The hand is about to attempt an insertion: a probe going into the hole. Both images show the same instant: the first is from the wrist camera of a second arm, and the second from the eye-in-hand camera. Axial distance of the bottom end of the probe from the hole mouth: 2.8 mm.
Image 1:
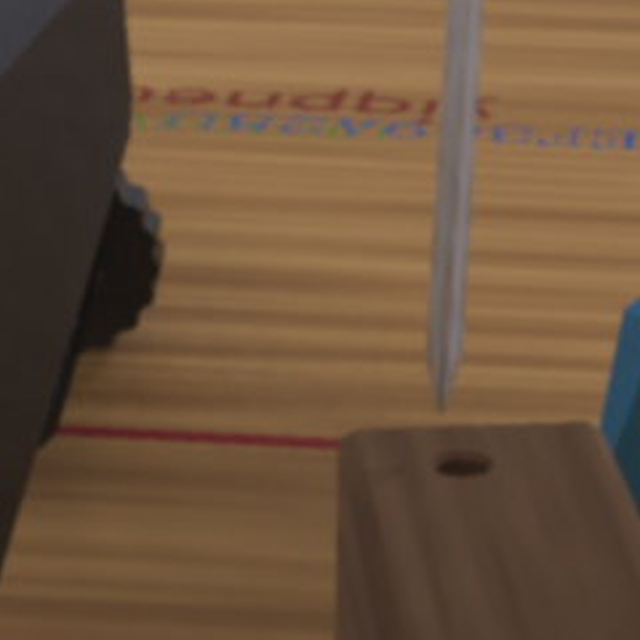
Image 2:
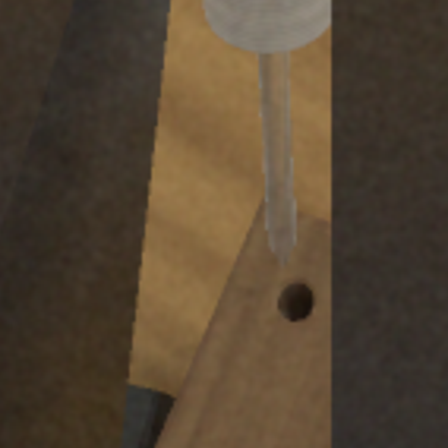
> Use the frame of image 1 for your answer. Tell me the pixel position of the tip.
(440, 412)
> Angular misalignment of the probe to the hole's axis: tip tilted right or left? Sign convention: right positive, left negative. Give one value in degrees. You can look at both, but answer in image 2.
-16
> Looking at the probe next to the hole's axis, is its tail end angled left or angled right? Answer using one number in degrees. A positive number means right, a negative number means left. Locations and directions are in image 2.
16
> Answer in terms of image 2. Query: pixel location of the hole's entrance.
(294, 300)
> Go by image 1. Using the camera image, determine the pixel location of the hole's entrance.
(461, 463)
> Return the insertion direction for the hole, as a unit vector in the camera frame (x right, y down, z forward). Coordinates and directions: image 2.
[0.30, 0.45, 0.84]
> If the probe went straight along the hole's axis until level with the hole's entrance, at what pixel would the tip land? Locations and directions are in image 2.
(293, 272)
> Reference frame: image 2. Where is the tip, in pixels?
(283, 265)
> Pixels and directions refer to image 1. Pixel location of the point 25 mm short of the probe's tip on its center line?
(461, 55)
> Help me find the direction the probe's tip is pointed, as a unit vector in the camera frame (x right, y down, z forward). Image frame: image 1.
[-0.04, 0.97, -0.24]
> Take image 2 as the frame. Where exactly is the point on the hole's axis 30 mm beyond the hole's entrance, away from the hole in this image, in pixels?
(172, 218)
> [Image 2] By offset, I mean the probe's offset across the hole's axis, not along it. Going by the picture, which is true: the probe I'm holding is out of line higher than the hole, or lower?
higher
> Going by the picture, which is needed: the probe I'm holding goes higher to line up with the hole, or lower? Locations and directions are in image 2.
lower
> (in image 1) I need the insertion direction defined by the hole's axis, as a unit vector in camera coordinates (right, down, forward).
[-0.04, 0.97, 0.24]
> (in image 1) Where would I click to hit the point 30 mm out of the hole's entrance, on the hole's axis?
(471, 33)
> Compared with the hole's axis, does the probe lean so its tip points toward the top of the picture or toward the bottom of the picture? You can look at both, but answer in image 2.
down
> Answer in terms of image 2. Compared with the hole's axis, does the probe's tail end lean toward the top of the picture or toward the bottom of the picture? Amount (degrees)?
up, 22°
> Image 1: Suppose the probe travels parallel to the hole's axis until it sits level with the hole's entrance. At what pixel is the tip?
(439, 450)
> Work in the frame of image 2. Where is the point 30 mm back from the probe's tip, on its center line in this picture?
(272, 44)
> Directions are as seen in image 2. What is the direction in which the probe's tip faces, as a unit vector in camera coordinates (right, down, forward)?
[0.01, 0.77, 0.64]
